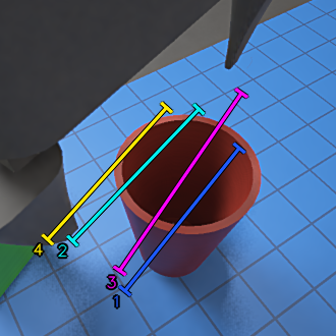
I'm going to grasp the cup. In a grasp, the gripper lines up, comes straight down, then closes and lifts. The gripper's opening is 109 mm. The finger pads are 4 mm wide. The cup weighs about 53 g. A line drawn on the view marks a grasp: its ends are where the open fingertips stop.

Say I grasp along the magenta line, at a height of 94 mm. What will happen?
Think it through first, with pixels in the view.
Open fingertips: (119, 270) and (241, 93)
Way in: clear.
Between the pads: nothing. They close 5 mm short of it.
Answer: The fingers miss it, and close on air.
